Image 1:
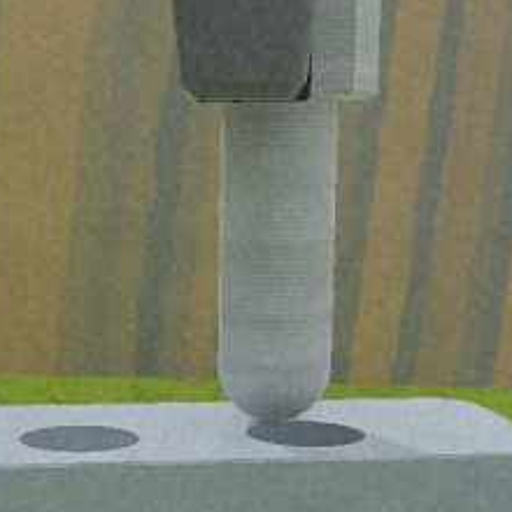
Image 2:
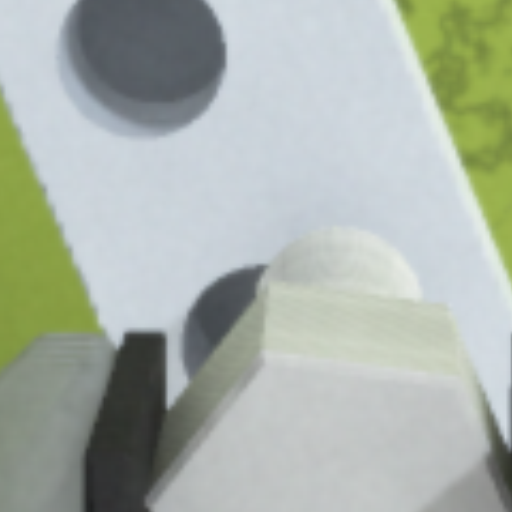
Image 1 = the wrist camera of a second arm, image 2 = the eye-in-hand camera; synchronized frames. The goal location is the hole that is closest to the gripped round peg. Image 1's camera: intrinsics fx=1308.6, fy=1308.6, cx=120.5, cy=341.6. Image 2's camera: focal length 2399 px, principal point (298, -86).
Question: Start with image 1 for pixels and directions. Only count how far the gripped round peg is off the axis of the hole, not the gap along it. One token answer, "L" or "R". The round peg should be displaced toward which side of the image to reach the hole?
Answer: R
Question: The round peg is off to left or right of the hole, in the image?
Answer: Left
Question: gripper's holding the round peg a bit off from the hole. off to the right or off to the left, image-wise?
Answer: to the left
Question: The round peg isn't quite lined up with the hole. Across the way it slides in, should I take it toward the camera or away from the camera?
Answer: toward
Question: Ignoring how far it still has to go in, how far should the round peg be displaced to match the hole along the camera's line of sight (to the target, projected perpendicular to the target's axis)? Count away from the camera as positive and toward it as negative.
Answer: -5.8 mm
